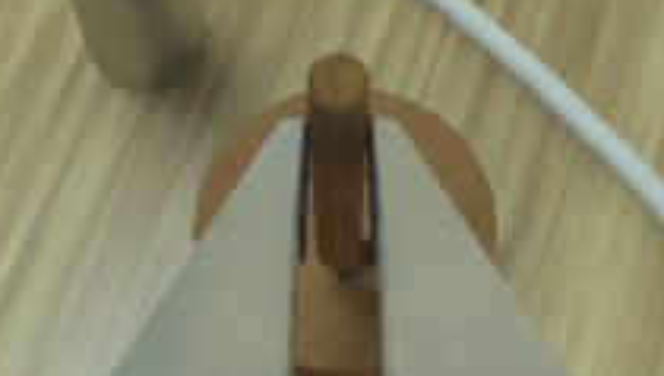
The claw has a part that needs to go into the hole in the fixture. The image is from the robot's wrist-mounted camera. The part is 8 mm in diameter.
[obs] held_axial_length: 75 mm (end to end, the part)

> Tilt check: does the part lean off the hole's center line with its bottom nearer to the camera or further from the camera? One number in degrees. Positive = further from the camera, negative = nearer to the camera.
1
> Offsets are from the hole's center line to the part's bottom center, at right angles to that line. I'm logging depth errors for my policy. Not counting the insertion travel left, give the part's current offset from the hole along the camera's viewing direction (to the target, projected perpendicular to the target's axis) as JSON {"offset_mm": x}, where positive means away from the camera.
{"offset_mm": -1}
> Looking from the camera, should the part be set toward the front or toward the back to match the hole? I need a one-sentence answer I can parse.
It should be set toward the back.
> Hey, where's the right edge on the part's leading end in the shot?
(355, 249)
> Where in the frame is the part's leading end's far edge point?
(337, 233)
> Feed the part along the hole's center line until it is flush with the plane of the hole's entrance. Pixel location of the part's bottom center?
(340, 270)
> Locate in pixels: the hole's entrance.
(361, 262)
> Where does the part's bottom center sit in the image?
(338, 250)
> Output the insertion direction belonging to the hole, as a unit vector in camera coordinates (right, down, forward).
[0.03, 0.37, 0.93]
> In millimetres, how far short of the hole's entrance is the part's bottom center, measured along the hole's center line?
12 mm
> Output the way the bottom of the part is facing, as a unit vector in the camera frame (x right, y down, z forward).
[0.00, 0.35, 0.94]
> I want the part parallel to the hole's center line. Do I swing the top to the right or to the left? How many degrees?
Left, 2°
